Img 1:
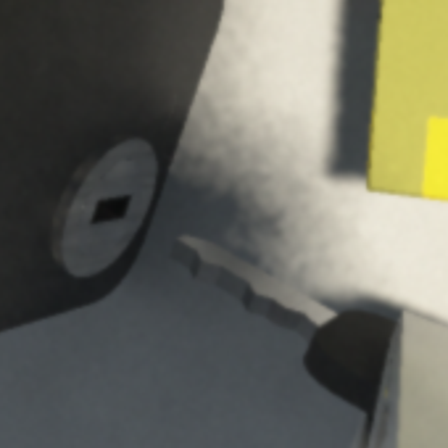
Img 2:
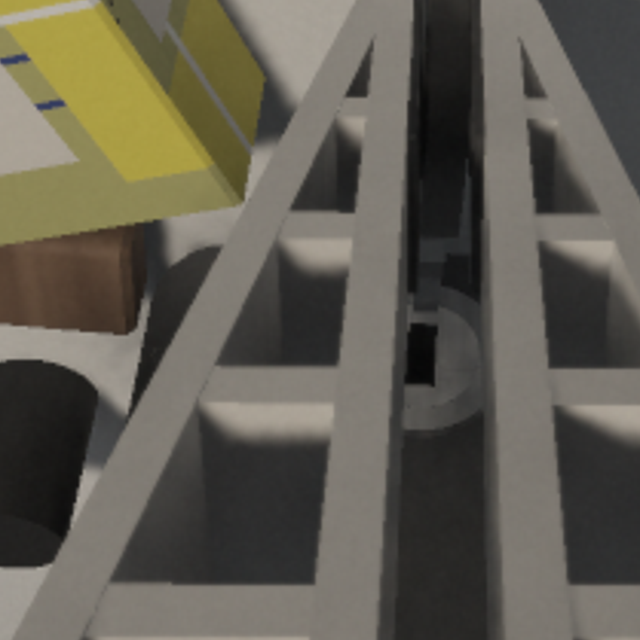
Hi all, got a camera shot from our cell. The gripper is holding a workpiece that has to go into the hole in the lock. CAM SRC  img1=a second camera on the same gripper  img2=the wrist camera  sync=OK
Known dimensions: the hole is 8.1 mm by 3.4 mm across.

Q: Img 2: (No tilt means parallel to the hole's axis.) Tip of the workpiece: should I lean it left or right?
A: Right.
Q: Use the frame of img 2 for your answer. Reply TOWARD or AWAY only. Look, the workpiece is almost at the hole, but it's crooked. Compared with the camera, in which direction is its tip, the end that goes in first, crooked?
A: TOWARD
